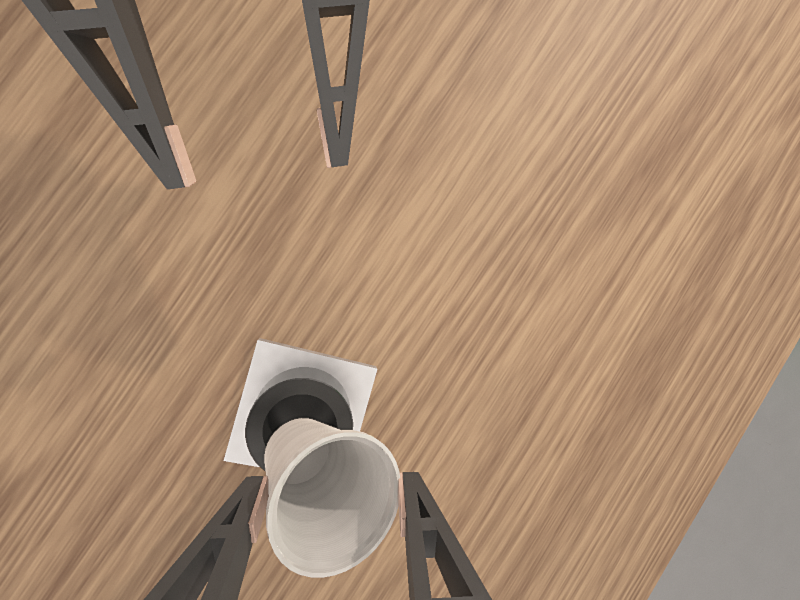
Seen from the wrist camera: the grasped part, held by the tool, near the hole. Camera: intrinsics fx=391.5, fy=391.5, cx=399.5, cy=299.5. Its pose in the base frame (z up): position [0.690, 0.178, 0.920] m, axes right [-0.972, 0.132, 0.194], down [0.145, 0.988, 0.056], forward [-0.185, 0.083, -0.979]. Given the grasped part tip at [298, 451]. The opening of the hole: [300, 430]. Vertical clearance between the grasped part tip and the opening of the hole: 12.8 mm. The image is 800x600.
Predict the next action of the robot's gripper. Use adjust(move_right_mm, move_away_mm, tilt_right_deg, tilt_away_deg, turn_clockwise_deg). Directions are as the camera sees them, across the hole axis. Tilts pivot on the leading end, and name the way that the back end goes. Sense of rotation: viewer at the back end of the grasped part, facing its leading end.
adjust(-0.5, -2.4, -18, 6, 0)
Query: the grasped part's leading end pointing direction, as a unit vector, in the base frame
[0.32, 0.01, -0.95]
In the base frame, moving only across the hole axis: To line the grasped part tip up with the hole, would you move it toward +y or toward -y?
-y
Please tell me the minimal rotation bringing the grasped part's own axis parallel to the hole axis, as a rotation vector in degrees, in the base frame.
[-1, 19, 0]
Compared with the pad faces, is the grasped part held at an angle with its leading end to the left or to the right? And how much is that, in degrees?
Left, 26 degrees
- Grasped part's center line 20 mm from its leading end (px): [317, 474]
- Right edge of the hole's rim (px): [336, 432]
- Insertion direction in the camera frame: [-0.19, -0.06, 0.98]
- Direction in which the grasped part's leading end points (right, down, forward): [-0.49, 0.00, 0.87]
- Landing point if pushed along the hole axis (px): [300, 436]
